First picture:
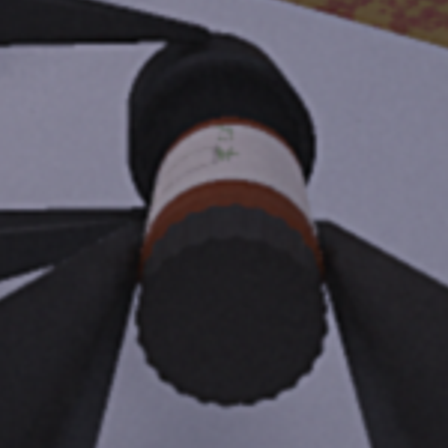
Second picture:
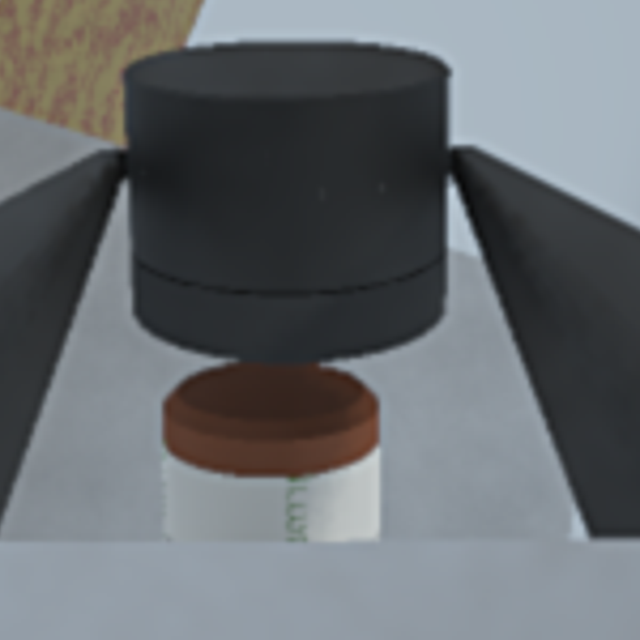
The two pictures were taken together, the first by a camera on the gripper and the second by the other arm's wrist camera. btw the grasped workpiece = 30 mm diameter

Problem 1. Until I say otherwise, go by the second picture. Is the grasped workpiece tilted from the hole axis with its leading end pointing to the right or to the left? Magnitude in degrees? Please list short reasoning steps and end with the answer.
Leading end at [270, 387]
20 mm back along its center line: [272, 526]
If it were straight, that would be at [272, 518]
The difference has a component of 0.5 px to the left
At about 7.13 px/mm, that's 0.5 / 7.13 = 0.1 mm
Its tail end leans asin(0.1 / 20) = 0° that way
Answer: 0°
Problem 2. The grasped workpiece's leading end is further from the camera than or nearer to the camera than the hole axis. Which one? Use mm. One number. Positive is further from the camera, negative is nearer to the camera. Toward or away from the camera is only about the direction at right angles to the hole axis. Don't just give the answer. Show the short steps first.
The second picture: leading end at [270, 387], hole at [288, 300]
The first picture: leading end at [230, 184], hole at [222, 153]
Let g be the gap along the axis, d the offset away from the second picture's camera, and s the offset to the right in the second picture
s ≈ -2.6 mm
In the second picture it looks 11.9 mm out along the axis: 0.93 g - 0.36 d = 11.9
In the first picture it looks -0.7 mm across the axis (right is positive): 0.94 d + 0.33 s = -0.7
Solving: g = 12.9 mm, d = 0.2 mm
Answer: 0.2
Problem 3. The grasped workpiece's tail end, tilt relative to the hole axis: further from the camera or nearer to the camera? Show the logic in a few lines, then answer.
Leading end at [270, 387]
20 mm back along its center line: [272, 526]
If it were straight, that would be at [272, 518]
The difference has a component of 8.7 px nearer to the camera
At about 3.83 px/mm, that's 8.7 / 3.83 = 2.3 mm
Its tail end leans asin(2.3 / 20) = 7° that way, so its leading end points further from the camera
Answer: nearer
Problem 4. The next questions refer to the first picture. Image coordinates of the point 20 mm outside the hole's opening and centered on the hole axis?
[233, 185]
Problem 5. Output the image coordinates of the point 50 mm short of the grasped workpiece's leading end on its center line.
[231, 299]
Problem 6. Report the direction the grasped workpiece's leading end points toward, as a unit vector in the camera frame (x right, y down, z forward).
[0.02, -0.35, 0.94]
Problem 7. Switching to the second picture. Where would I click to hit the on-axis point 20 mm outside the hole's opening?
[290, 435]
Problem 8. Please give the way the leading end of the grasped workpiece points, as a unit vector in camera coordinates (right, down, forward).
[-0.01, -0.99, -0.11]
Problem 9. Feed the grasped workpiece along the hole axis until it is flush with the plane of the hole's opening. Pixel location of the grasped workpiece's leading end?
[269, 299]
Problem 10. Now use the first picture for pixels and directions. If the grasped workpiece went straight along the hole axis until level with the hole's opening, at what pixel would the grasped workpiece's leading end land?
[223, 164]
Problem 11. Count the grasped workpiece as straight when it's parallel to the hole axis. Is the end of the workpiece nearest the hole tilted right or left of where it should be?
right
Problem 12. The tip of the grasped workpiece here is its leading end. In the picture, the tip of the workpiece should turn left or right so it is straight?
left
